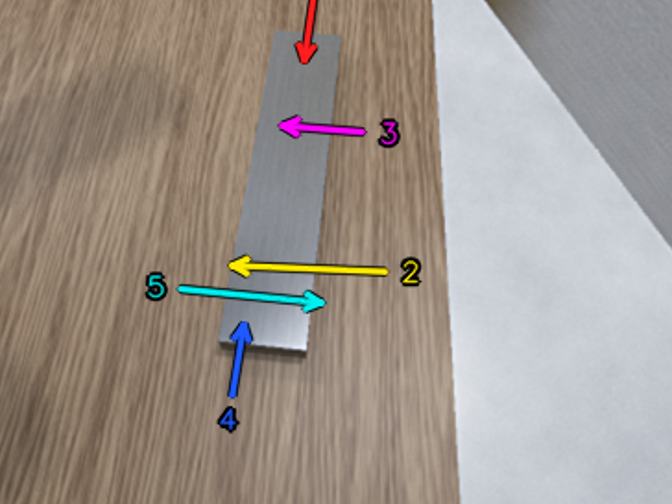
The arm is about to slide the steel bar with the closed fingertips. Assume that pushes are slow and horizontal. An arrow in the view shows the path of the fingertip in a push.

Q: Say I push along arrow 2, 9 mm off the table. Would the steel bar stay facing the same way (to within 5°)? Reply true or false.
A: false
